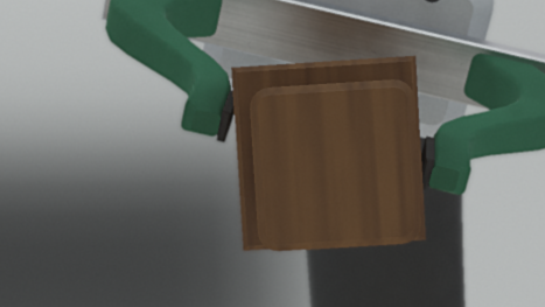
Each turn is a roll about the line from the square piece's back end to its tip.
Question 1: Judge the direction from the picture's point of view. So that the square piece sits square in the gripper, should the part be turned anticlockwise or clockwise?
clockwise
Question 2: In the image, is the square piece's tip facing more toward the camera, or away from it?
toward
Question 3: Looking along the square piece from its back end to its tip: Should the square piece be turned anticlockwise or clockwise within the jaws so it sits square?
anticlockwise
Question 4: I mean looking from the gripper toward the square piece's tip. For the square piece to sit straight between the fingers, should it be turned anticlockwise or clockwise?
anticlockwise
